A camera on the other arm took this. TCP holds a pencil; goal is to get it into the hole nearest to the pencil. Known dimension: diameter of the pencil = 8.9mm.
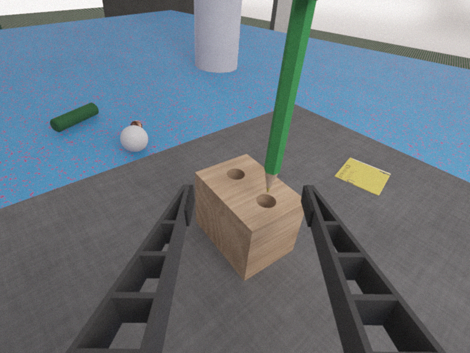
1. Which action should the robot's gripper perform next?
It's lined up and straight, so guide it straight in.
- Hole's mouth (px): [266, 200]
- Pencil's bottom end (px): [267, 191]
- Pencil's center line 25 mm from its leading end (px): [274, 154]
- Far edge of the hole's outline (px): [267, 194]
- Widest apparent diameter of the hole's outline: 20 px
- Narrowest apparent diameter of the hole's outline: 14 px
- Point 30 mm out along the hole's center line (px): [274, 158]
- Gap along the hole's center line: 6.8 mm
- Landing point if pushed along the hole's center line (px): [265, 200]
